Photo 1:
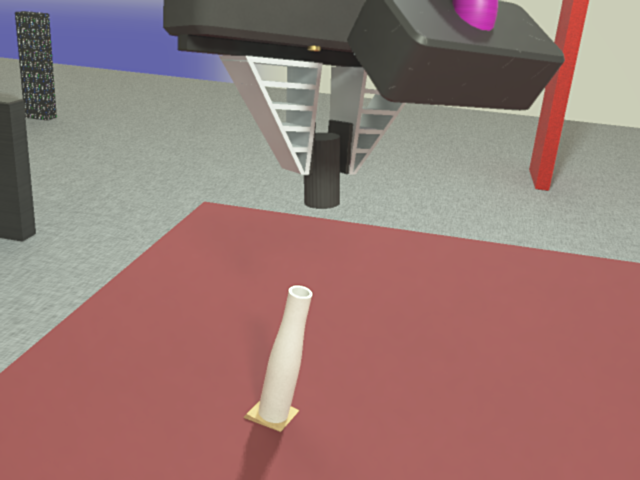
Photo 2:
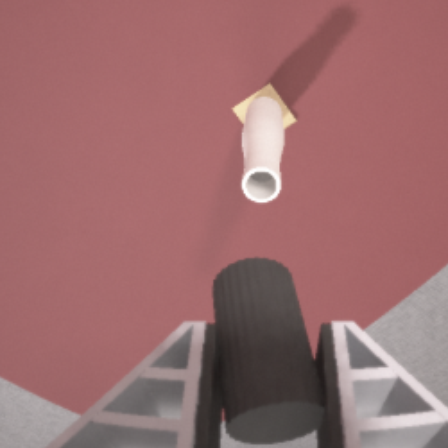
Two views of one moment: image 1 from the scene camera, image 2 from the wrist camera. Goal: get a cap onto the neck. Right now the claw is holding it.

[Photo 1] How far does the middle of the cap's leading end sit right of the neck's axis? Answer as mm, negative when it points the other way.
0.6
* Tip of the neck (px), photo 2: (261, 185)
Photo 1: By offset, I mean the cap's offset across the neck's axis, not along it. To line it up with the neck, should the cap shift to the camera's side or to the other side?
the camera's side
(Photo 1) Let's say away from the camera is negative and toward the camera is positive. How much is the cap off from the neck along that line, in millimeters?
-1.0 mm
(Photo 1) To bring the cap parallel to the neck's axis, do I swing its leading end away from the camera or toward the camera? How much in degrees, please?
Away, 3.6°
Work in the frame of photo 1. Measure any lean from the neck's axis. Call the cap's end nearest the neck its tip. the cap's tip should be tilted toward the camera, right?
no
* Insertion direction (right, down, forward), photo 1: [-0.20, 0.88, 0.43]
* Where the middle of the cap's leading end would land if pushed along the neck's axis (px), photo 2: (257, 186)
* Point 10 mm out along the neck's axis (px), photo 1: (304, 274)
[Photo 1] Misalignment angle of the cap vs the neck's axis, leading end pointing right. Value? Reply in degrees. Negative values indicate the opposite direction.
12.9
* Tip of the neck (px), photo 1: (300, 291)
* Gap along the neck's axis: 46.6 mm
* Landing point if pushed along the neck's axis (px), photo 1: (302, 291)
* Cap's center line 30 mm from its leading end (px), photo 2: (277, 422)
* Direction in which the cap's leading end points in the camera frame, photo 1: [0.01, 0.93, 0.36]
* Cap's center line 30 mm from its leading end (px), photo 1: (321, 137)
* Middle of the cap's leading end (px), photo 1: (322, 203)
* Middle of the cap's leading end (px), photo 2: (252, 286)
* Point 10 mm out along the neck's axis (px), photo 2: (260, 201)
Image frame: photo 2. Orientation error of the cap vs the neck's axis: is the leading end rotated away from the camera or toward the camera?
Toward
